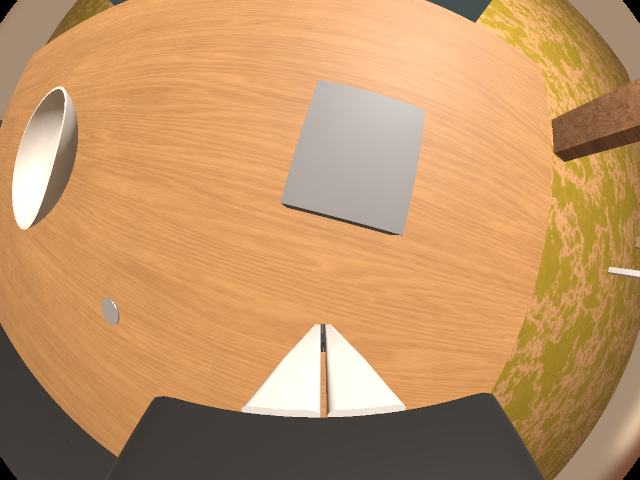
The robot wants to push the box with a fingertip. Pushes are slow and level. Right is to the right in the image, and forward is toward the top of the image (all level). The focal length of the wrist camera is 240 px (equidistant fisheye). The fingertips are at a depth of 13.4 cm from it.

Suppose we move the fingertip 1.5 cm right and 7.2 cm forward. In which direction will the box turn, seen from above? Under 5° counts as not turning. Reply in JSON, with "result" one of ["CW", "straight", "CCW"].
{"result": "straight"}

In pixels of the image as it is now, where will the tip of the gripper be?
(349, 203)

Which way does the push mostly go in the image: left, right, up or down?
up
